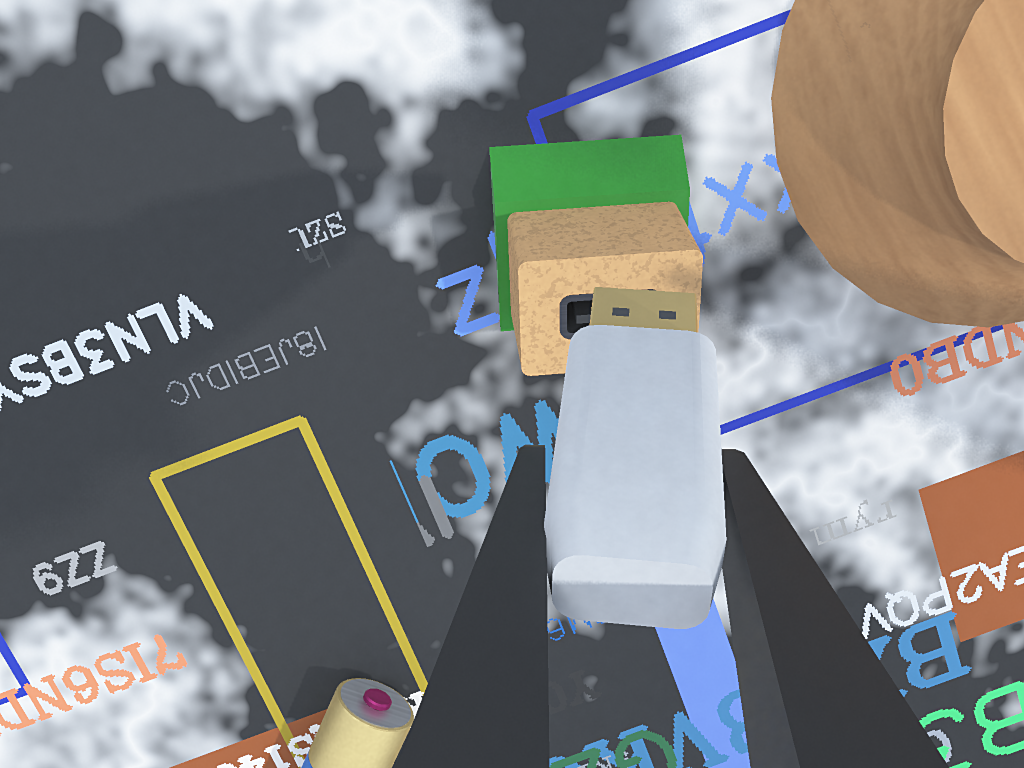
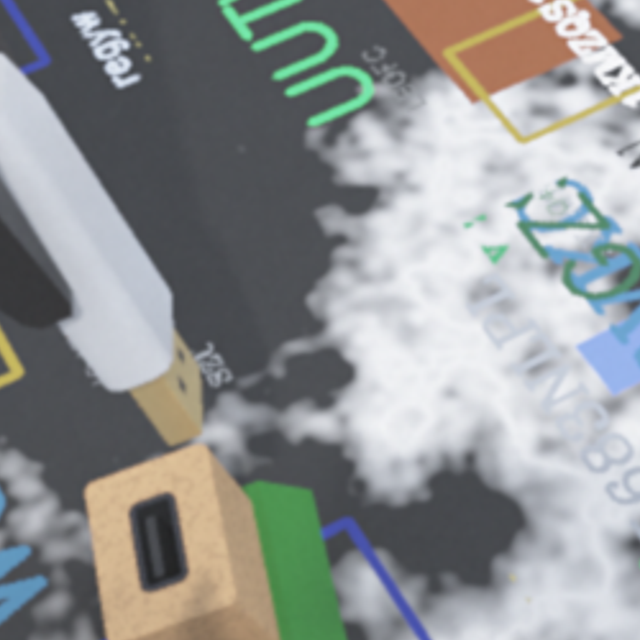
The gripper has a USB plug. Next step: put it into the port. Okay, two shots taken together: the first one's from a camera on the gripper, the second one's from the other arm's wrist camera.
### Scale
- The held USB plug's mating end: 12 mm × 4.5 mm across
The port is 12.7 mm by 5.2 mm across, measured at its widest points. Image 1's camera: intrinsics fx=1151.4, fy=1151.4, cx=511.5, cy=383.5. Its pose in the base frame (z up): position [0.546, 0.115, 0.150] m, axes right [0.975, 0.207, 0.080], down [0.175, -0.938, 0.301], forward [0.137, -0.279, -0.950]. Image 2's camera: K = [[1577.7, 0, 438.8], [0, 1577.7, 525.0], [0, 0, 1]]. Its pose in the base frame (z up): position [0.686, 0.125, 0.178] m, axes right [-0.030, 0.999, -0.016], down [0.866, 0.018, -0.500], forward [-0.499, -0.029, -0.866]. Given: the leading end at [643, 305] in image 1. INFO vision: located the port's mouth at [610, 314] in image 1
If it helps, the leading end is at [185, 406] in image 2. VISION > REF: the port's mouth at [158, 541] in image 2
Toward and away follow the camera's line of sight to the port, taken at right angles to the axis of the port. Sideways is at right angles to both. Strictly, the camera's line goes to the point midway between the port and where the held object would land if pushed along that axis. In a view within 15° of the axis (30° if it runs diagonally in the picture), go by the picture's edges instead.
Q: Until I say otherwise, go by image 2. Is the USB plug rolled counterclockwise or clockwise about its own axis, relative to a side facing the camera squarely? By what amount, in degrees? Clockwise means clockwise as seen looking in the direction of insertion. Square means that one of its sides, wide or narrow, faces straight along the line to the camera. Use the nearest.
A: clockwise, 22°
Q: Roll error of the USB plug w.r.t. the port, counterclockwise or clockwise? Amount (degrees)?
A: clockwise, 2°
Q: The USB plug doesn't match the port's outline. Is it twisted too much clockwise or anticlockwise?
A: clockwise
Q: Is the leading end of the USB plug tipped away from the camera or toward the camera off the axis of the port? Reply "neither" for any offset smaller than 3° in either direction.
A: toward
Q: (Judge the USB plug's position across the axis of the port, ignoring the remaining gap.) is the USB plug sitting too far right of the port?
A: yes
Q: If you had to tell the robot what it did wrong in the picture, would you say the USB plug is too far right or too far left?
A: I'd say it's too far right.
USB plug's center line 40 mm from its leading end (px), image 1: [633, 528]
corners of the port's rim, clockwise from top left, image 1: [566, 301], [654, 295], [653, 326], [567, 333]
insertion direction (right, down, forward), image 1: [-0.09, -0.53, 0.84]
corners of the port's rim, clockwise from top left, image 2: [134, 509], [168, 497], [182, 574], [147, 587]
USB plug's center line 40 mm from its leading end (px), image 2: [13, 159]
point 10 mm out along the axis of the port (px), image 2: [127, 509]
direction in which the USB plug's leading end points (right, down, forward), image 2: [0.33, 0.59, 0.74]
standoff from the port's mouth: 26 mm
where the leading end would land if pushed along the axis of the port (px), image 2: [261, 501]
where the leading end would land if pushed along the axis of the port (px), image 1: [608, 215]
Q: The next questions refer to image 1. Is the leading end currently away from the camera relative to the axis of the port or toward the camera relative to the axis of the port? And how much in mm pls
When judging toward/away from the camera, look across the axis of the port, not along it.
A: toward, 15 mm
